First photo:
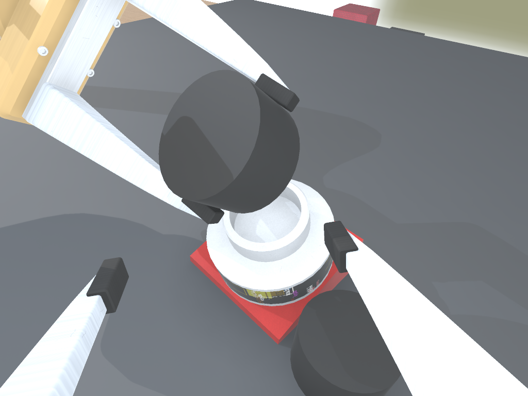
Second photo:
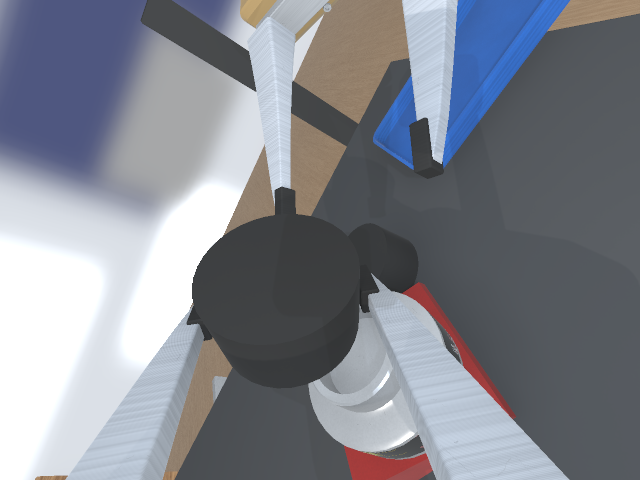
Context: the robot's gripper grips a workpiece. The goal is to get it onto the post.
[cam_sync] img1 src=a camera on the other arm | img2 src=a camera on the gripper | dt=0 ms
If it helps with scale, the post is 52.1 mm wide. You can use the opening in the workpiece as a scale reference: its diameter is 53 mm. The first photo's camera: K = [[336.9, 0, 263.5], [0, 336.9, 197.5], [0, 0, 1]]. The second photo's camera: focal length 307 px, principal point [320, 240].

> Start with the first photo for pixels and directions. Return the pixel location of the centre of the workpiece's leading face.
[248, 156]

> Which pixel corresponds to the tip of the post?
[264, 210]

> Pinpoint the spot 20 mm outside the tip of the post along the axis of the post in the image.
[259, 190]

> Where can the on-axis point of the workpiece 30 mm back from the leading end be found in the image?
[206, 134]

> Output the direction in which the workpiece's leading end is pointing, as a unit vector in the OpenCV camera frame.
[0.56, 0.21, 0.81]

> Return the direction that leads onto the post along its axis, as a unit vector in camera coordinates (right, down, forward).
[0.15, 0.59, 0.80]

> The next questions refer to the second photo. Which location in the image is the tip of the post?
[348, 347]

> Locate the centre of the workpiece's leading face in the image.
[289, 316]

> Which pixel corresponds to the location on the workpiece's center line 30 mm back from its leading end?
[276, 269]

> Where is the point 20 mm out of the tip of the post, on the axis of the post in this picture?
[324, 332]

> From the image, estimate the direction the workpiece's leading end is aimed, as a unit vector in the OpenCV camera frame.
[0.08, 0.72, 0.69]

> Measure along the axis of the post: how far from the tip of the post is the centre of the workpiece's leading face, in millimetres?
44.1 mm

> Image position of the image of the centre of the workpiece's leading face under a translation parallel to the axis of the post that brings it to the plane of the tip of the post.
[348, 352]

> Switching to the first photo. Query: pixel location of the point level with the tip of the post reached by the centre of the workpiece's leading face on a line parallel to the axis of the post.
[262, 207]

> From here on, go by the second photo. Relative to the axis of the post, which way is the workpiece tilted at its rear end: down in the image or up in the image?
Up

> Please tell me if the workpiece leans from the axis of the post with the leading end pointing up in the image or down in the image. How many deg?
Down, 22.2°

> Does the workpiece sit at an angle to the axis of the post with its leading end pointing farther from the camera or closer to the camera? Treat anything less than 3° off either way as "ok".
Farther

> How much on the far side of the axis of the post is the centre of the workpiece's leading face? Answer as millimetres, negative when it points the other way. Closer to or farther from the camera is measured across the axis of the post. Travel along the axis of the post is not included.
-1.8

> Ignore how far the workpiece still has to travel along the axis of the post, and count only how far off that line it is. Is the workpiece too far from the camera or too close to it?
Too close to the camera, by 1.8 mm.

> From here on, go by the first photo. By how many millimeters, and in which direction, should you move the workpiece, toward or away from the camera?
2.4 mm toward the camera

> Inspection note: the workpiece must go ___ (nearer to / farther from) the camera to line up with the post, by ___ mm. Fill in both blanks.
Nearer to, 2.4 mm
